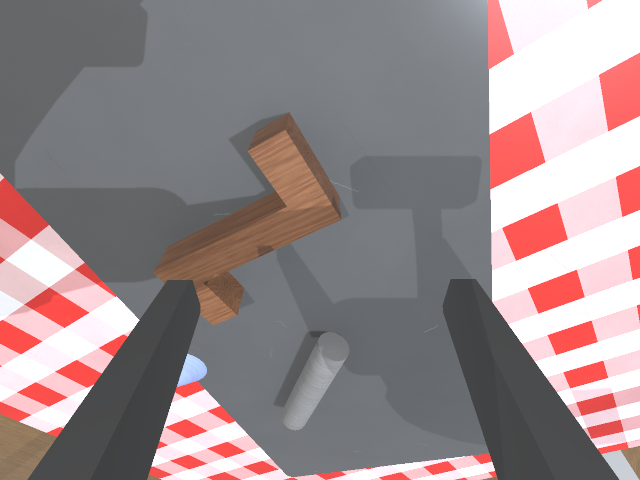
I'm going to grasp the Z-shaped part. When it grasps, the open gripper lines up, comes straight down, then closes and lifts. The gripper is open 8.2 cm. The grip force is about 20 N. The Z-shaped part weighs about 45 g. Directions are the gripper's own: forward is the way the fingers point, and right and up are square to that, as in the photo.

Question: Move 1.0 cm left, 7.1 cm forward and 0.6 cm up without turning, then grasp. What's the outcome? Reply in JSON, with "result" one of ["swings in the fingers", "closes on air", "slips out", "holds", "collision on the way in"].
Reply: {"result": "holds"}

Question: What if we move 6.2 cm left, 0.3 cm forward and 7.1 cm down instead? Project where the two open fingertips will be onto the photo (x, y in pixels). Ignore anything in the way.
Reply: (97, 397) and (275, 397)
